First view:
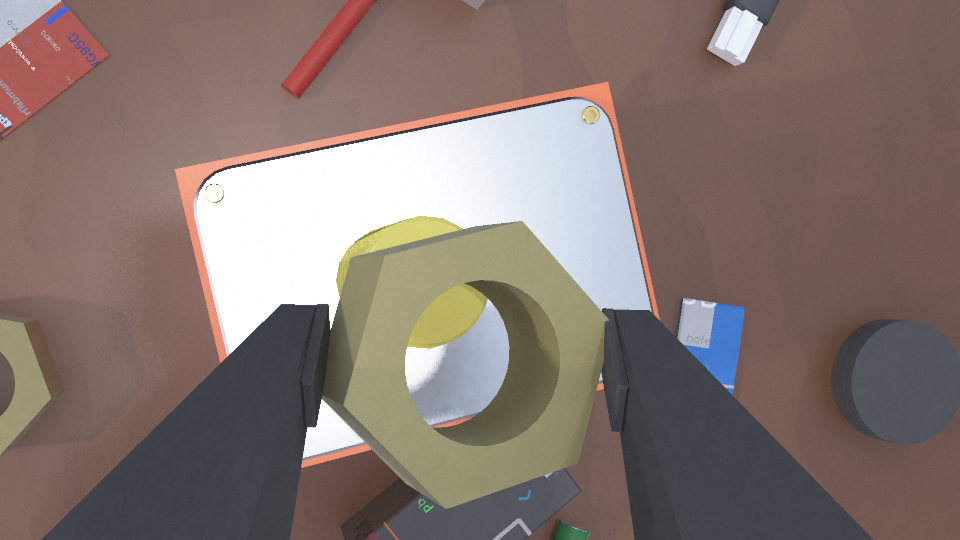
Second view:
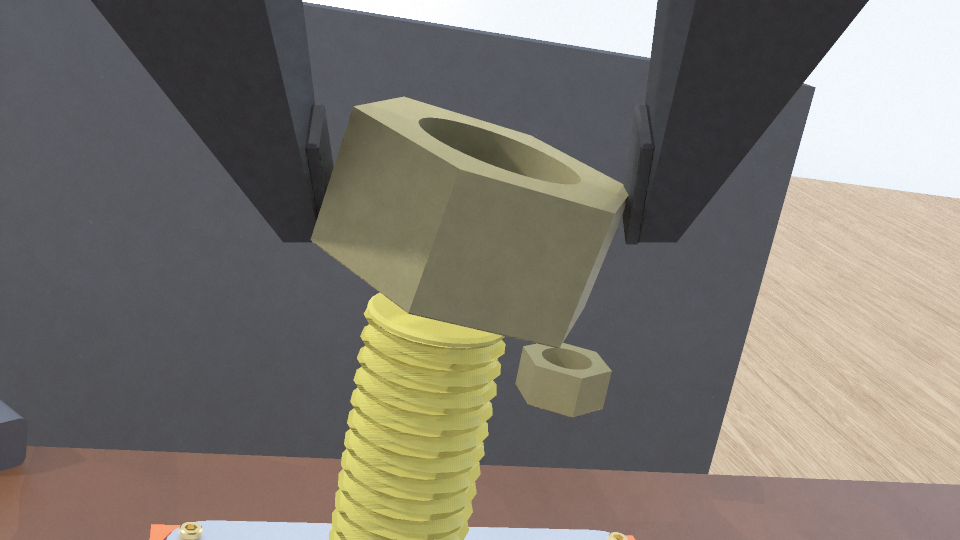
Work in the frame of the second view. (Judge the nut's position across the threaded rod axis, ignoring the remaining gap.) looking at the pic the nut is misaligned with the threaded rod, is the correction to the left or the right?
to the left
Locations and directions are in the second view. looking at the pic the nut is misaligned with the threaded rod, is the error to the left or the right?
to the right
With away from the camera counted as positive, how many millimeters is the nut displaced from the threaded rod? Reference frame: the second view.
-11.8 mm
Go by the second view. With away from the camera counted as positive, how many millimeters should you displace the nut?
11.8 mm
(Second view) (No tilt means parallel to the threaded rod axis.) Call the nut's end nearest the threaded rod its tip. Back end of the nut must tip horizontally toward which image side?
Left
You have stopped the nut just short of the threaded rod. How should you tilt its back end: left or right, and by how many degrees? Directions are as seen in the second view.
Left, 9°
